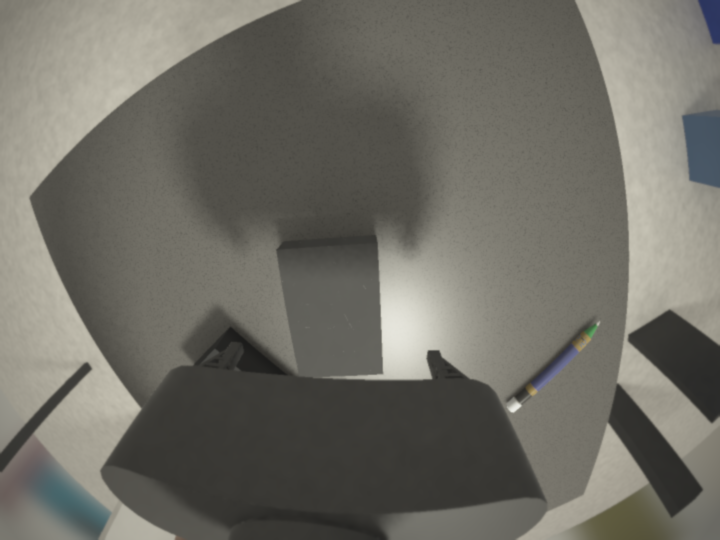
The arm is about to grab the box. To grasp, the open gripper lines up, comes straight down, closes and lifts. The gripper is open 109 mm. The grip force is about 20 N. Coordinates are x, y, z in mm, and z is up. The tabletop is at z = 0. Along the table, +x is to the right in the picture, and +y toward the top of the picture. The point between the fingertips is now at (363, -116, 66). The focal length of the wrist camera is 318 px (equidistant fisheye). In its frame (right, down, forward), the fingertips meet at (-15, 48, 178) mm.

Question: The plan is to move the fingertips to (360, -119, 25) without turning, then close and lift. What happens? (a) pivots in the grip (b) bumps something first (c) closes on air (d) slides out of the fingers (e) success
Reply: c
